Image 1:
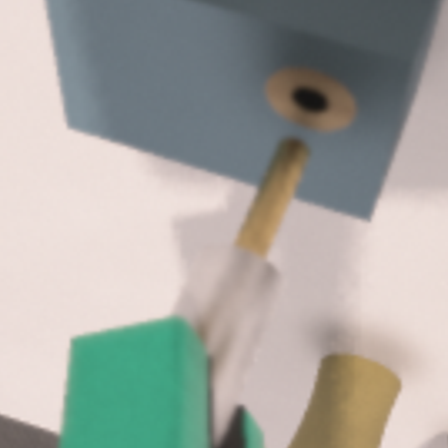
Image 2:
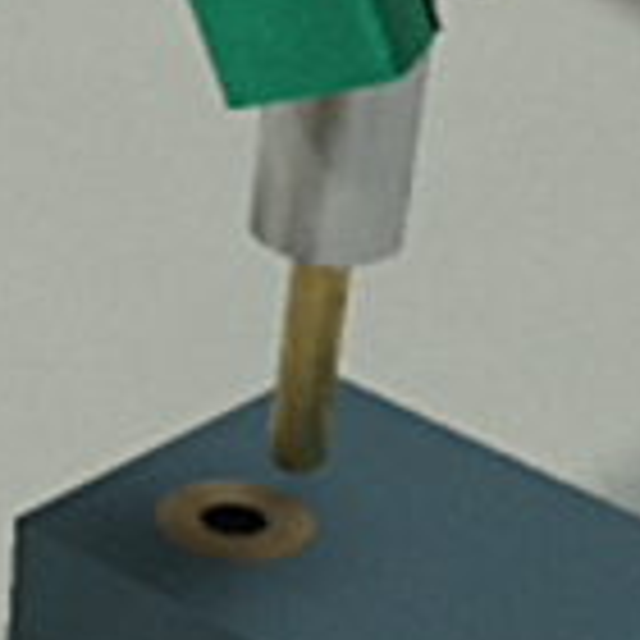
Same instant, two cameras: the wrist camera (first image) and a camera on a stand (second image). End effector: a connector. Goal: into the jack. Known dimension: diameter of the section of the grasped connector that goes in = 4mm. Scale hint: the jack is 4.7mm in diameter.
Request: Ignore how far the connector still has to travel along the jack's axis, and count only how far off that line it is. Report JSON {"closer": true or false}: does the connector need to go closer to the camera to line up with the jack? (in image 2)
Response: {"closer": true}
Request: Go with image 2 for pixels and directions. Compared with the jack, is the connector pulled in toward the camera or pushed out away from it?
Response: Pushed out
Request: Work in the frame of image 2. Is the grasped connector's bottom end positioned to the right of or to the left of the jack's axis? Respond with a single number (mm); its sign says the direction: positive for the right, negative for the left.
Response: 3.7
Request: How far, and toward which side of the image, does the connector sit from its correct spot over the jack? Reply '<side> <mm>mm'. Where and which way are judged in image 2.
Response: right 3.7mm
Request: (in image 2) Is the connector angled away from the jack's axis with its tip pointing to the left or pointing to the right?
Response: left
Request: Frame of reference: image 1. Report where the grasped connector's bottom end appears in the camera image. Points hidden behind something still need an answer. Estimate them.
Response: (296, 144)
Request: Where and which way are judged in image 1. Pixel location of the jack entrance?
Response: (310, 100)
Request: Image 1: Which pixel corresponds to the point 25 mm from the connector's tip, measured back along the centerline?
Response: (217, 323)
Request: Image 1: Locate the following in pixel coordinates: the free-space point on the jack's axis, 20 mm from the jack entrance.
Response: (251, 243)
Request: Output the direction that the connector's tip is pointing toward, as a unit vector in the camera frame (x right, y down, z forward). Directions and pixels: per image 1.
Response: [0.38, -0.84, 0.39]
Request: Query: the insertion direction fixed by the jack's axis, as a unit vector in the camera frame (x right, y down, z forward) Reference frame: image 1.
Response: [0.36, -0.84, 0.41]
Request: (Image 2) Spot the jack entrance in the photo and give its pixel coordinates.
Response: (234, 520)
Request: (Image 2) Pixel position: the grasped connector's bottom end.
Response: (295, 463)
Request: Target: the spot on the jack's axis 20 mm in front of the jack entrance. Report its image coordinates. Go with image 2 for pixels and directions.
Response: (257, 259)
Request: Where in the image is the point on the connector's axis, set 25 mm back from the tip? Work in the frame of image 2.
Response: (337, 135)
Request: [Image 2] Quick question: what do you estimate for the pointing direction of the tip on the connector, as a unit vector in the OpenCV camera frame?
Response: [-0.03, 0.89, 0.46]
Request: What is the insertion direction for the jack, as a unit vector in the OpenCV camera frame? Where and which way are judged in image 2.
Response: [0.00, 0.89, 0.46]
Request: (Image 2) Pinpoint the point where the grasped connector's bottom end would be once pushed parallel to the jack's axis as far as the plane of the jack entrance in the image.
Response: (292, 494)
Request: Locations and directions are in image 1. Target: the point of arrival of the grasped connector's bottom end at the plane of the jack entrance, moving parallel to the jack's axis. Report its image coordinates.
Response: (302, 128)
